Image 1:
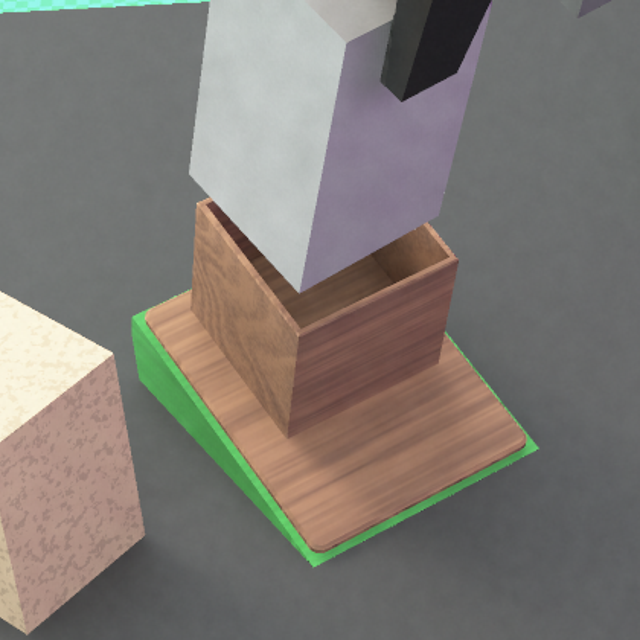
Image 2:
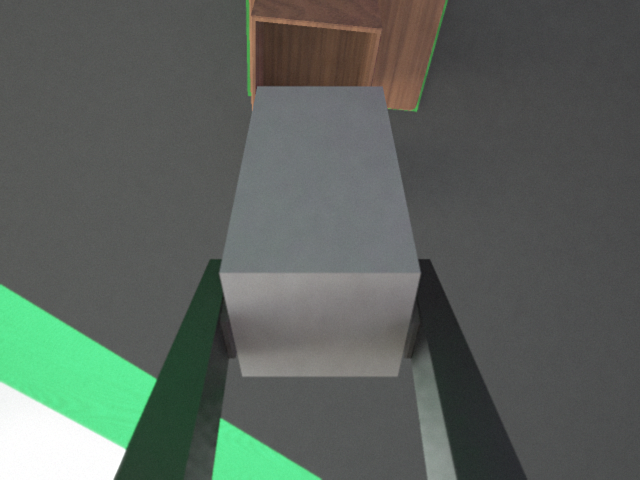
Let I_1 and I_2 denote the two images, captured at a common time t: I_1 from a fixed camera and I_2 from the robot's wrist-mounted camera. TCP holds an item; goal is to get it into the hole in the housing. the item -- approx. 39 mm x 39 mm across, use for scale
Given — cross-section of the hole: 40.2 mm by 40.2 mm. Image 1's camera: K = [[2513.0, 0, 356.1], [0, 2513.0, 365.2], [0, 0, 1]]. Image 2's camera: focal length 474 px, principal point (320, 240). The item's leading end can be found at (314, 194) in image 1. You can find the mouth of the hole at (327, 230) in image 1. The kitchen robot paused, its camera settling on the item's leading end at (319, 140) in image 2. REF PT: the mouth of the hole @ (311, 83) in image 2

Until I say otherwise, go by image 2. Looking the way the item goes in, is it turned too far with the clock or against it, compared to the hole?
Against it

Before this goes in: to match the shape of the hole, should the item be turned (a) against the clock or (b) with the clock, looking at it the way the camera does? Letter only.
b

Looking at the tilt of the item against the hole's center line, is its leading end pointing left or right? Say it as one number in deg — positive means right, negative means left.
-1

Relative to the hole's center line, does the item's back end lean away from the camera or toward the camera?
toward

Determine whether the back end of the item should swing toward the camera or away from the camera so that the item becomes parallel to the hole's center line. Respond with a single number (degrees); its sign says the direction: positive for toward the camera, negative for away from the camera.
-3

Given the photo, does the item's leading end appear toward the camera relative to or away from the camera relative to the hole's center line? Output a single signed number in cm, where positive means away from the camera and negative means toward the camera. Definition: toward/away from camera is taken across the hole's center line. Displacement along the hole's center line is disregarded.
0.84

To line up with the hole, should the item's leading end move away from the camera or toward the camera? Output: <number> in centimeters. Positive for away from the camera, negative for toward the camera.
-0.84
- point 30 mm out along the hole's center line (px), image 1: (338, 145)
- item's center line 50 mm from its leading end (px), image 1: (343, 37)
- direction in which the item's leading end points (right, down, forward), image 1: [-0.13, 0.58, 0.80]
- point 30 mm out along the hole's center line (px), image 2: (309, 131)
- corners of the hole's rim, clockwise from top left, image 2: (255, 20), (377, 33), (358, 135), (255, 126)
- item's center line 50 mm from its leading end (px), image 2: (319, 244)
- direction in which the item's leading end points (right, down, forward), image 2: [0.00, -0.70, 0.72]
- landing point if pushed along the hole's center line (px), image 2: (320, 104)
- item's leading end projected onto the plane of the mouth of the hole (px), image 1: (306, 257)

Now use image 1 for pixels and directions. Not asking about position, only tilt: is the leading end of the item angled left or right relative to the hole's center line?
left

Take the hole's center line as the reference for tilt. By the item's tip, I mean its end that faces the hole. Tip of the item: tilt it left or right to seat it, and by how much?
Right by 3°
